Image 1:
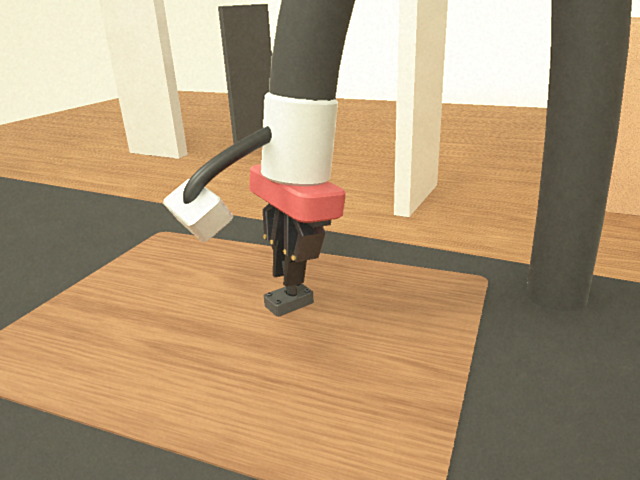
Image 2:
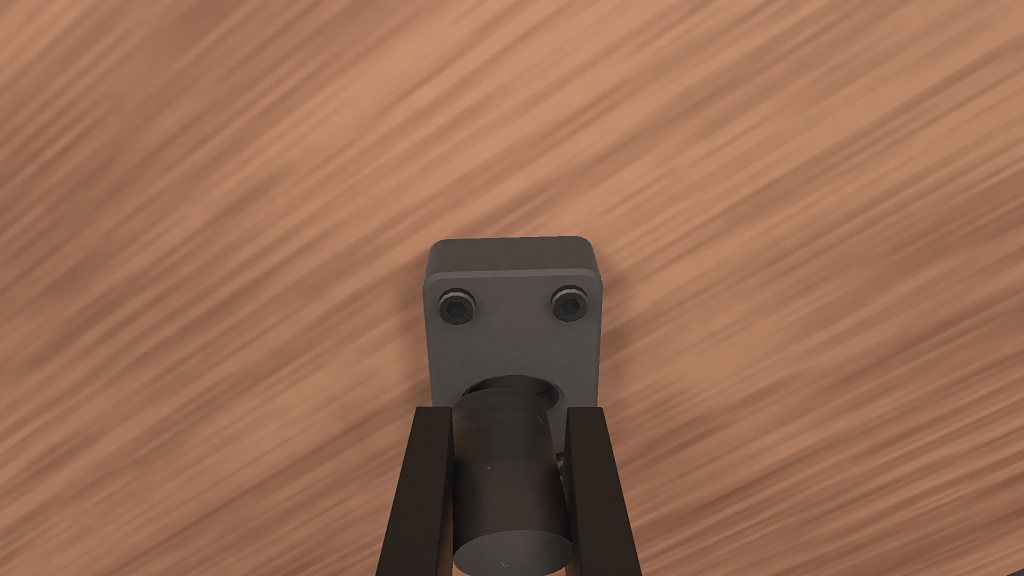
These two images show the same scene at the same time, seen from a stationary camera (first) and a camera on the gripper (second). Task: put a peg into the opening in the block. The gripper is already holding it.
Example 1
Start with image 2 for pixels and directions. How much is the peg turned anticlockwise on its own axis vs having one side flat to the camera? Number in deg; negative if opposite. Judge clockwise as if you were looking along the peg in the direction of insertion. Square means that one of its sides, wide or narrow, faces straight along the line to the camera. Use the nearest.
-5
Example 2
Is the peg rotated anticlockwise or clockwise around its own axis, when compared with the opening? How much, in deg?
clockwise, 1 degree
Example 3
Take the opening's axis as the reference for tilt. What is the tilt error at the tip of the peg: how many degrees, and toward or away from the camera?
3° away from the camera
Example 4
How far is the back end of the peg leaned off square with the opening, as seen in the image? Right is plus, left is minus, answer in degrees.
3°
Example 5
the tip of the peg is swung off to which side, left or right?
left
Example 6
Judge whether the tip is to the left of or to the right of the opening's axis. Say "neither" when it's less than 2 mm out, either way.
left
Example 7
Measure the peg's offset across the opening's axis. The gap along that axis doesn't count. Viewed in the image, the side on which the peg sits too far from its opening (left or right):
Left
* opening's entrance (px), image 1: (290, 292)
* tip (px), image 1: (291, 291)
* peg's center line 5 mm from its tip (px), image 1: (291, 287)
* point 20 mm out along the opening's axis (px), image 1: (289, 275)
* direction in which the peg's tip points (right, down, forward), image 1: [0.11, 0.90, 0.42]
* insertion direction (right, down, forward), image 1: [0.04, 0.90, 0.44]
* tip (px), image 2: (498, 409)
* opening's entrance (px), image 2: (512, 400)
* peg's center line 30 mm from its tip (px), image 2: (513, 540)
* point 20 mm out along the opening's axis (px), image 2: (516, 482)
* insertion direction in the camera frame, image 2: [-0.02, -0.48, 0.88]
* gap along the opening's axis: 2.3 mm
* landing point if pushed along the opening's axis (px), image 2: (498, 401)
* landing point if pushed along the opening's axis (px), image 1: (291, 293)
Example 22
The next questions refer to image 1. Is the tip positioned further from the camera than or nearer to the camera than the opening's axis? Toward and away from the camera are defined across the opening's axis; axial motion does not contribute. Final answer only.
nearer
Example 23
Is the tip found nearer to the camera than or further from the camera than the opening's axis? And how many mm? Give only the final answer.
nearer, 2.2 mm
